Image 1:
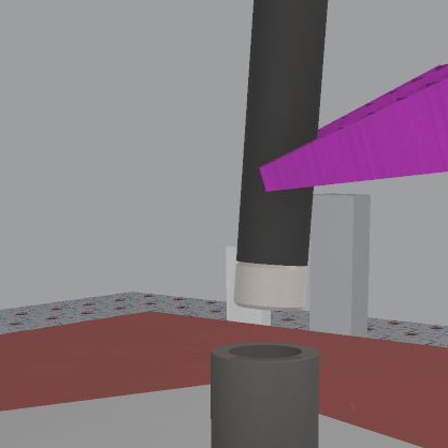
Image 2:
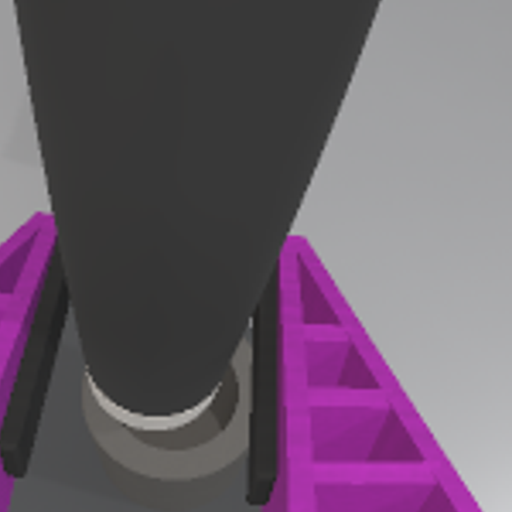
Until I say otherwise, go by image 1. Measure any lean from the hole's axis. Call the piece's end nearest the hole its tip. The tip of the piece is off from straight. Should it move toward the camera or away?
away
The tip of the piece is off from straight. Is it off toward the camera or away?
toward
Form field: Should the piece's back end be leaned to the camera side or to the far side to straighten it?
The back end should be leaned 3° to the camera side.
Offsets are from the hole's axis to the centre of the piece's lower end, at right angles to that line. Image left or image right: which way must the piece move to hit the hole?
Image left
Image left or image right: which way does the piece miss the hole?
Image right
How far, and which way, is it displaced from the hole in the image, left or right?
0.9 mm right
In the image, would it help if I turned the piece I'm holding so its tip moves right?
Yes
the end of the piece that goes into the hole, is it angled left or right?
left
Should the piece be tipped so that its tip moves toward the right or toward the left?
Its tip should move toward the right.
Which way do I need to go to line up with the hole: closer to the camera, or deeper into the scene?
Deeper into the scene.
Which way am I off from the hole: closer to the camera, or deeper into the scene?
Closer to the camera.
